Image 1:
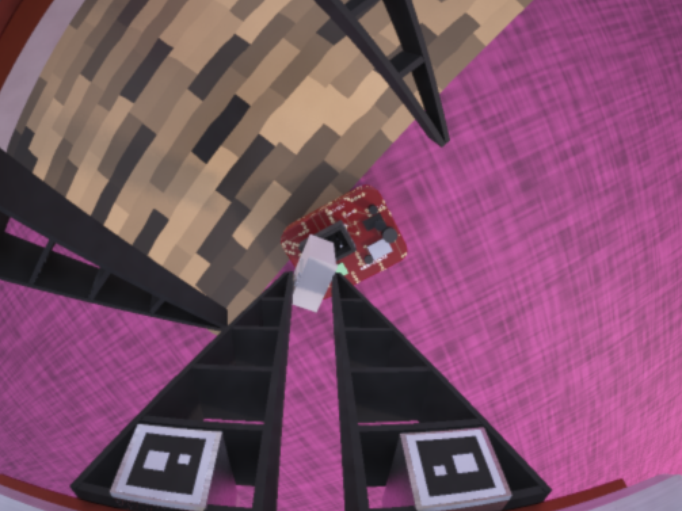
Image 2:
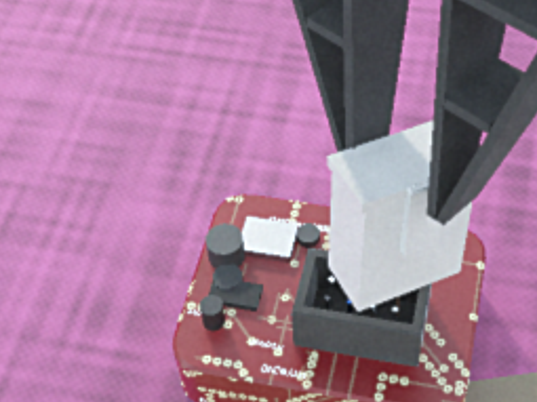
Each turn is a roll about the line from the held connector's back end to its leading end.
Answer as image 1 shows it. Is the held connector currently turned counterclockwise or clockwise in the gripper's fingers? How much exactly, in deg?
clockwise, 20.9 degrees

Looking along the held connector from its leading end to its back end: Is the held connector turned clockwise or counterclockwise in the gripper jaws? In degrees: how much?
counterclockwise, 20.9 degrees

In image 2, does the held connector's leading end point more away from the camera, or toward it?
away

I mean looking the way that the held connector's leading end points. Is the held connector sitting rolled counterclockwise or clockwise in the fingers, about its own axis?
clockwise
